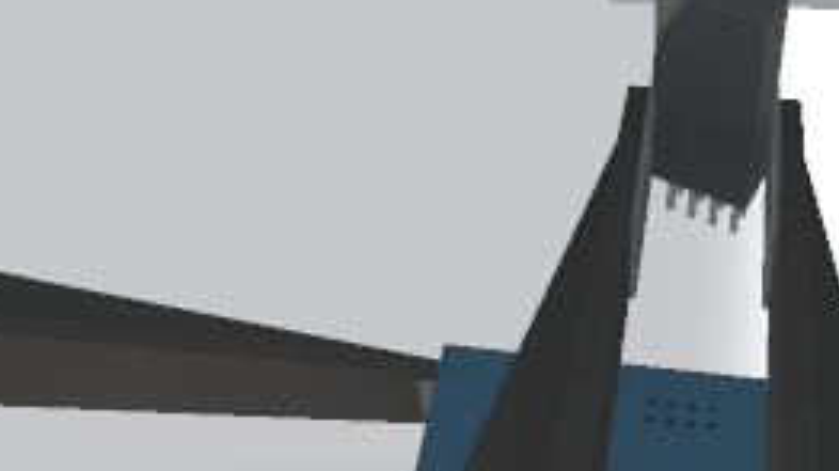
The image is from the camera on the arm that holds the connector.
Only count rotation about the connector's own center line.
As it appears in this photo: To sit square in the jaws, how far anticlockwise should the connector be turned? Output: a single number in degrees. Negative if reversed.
19.6
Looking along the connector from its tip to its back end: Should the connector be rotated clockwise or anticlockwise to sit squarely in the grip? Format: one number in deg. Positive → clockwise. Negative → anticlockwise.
19.6
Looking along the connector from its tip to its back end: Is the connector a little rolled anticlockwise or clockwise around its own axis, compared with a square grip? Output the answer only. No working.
anticlockwise
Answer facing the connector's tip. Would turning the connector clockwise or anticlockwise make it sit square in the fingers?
clockwise
